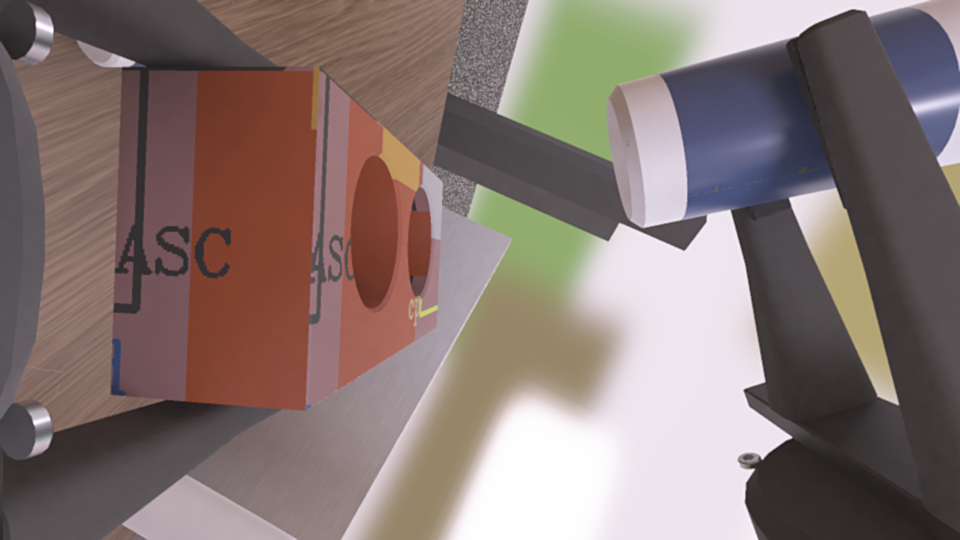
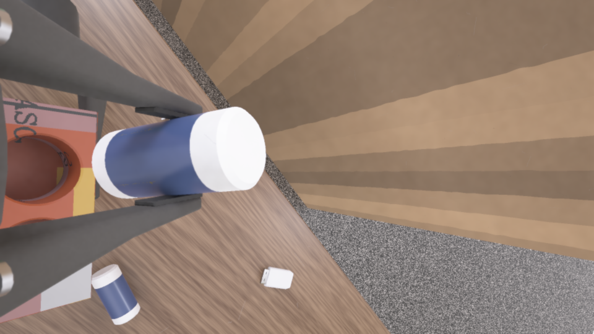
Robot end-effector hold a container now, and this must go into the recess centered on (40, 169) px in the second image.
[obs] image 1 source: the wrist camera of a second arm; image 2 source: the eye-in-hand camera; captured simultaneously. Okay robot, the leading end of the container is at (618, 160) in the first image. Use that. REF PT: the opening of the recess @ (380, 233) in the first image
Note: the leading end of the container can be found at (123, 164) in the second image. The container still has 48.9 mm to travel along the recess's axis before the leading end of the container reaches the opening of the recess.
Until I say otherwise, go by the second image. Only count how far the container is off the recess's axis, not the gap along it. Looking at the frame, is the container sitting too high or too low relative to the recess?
Too high
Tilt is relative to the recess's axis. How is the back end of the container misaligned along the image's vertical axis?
Tilted up
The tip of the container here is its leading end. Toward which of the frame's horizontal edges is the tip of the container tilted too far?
Toward the bottom edge
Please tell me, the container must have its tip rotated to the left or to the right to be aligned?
To the right.
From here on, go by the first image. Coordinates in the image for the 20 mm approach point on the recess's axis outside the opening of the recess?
(472, 236)
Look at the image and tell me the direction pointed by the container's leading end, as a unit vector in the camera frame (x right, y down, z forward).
[-0.96, 0.19, 0.21]
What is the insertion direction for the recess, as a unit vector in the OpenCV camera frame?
[-0.99, -0.05, 0.11]
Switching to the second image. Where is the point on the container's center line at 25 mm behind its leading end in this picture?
(168, 158)
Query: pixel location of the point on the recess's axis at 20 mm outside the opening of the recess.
(53, 170)
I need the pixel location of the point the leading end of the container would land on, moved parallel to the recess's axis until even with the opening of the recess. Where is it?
(81, 164)
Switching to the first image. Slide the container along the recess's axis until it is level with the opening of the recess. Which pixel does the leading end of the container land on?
(379, 155)
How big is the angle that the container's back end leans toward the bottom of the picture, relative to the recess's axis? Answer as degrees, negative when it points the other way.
-15
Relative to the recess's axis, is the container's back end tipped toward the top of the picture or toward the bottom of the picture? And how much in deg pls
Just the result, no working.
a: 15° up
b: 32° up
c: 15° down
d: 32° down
a
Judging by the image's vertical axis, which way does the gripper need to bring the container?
Down
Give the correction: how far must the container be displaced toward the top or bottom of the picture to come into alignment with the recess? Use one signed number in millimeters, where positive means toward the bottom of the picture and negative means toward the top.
+16.3 mm
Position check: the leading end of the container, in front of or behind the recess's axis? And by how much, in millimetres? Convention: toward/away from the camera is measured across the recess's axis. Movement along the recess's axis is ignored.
0.7 mm in front
